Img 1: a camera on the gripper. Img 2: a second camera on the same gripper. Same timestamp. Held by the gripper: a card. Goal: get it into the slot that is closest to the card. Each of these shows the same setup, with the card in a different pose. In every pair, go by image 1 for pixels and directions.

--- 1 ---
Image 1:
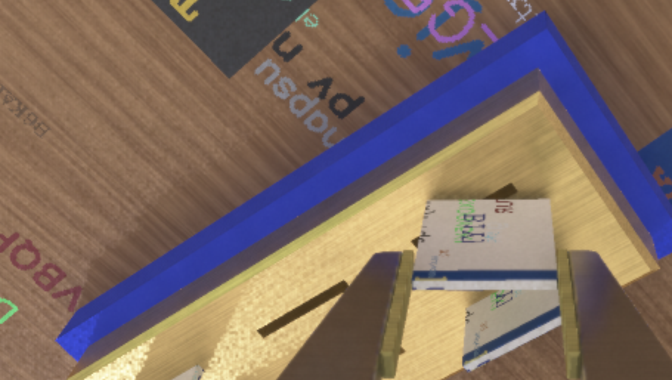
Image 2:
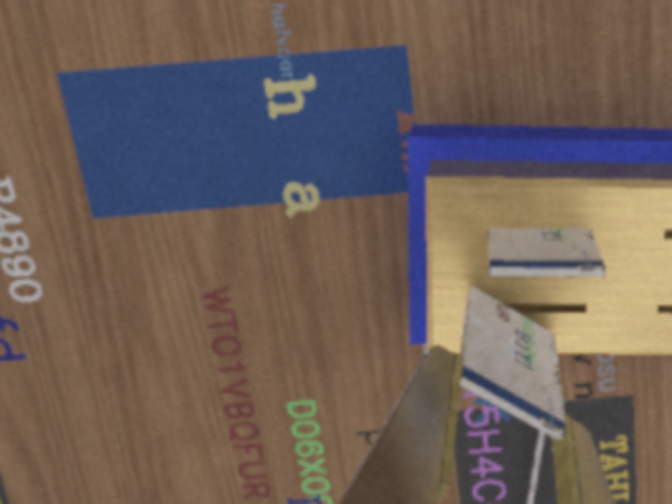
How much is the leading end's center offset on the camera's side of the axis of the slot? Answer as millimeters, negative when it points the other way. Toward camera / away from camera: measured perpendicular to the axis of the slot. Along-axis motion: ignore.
4
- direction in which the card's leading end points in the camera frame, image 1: [0.06, -0.42, 0.91]
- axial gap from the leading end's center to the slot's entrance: 2 mm

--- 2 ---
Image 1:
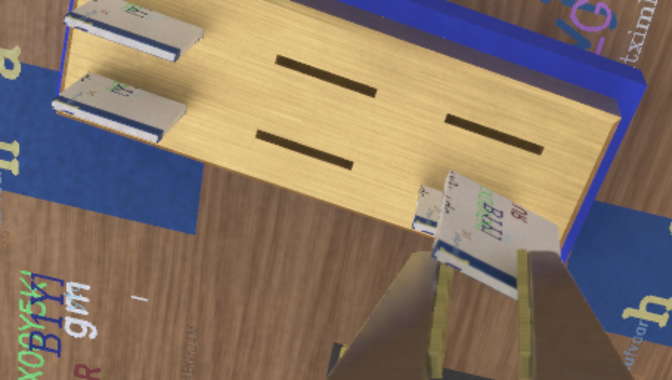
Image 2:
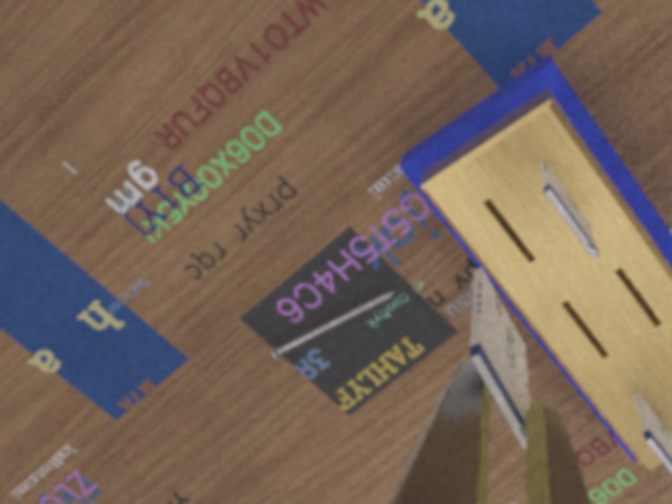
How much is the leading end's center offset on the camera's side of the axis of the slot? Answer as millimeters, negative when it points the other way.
2
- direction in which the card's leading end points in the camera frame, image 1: [0.07, -0.44, 0.90]
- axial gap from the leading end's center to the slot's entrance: 41 mm

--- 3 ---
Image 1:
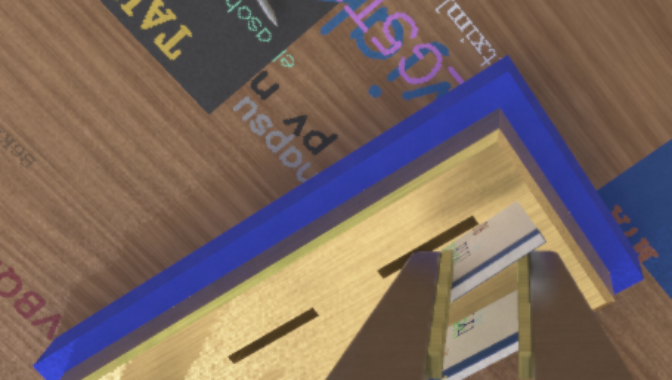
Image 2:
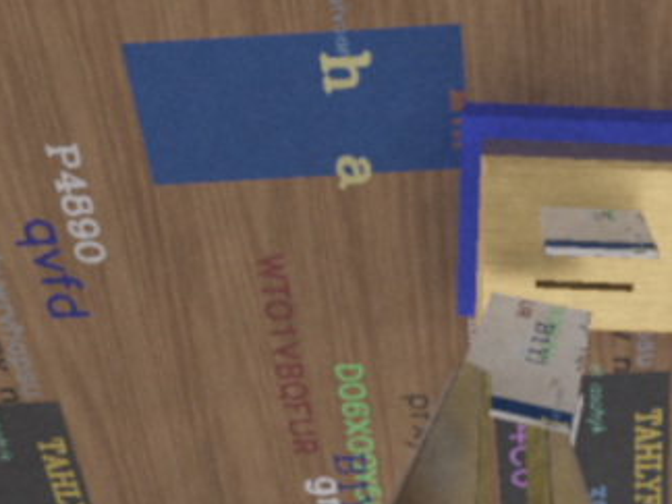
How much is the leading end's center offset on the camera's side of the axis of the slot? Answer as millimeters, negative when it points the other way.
8
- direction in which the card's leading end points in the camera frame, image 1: [-0.04, -0.17, 0.99]
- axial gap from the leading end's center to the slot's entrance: 8 mm

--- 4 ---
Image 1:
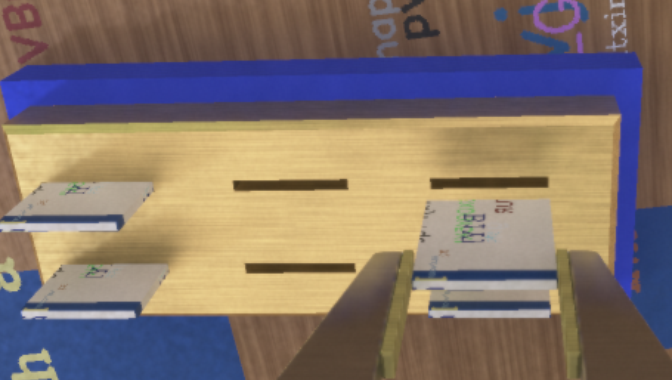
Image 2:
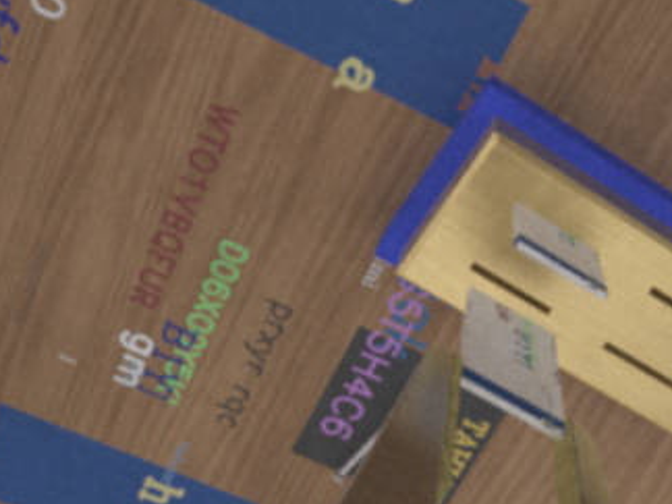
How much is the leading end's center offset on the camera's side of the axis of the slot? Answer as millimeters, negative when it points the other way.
0
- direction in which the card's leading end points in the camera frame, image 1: [0.06, -0.42, 0.91]
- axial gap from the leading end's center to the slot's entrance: 11 mm

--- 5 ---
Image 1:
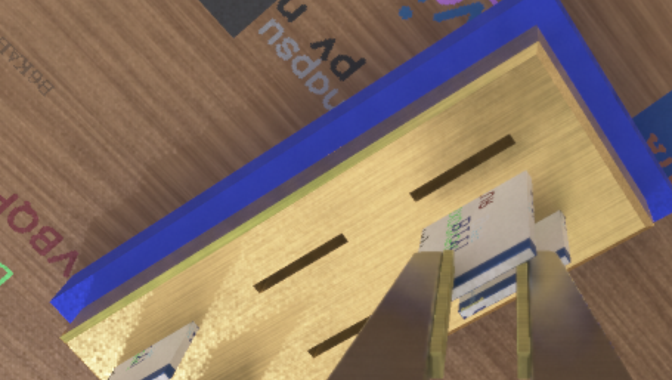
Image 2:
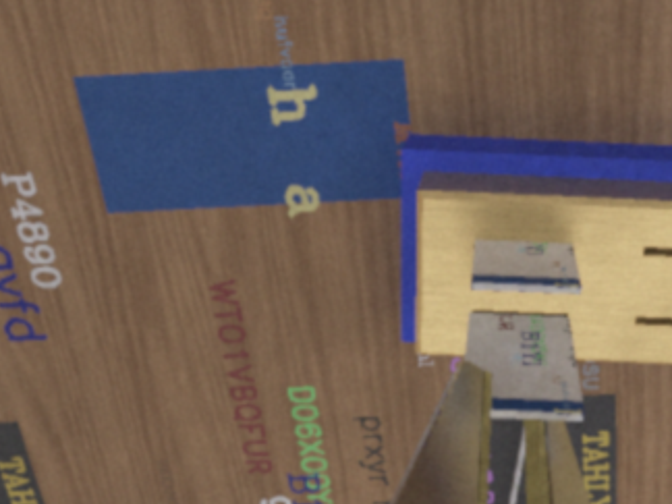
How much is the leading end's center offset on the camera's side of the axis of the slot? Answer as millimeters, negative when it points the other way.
-4
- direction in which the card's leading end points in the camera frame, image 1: [0.06, -0.42, 0.90]
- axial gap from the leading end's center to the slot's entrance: 9 mm

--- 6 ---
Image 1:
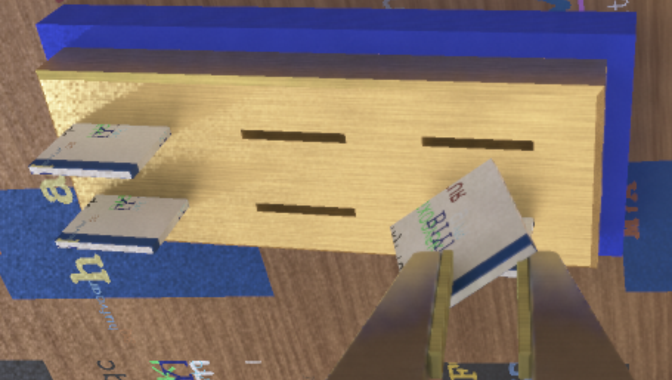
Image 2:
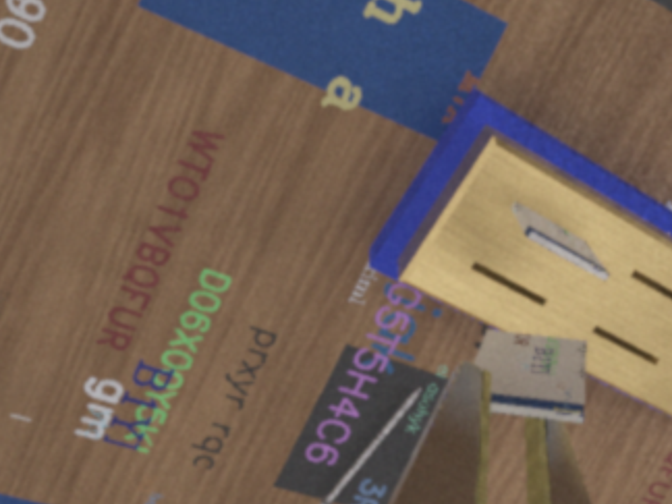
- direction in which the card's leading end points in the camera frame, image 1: [-0.17, -0.48, 0.86]
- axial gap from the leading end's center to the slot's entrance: 23 mm
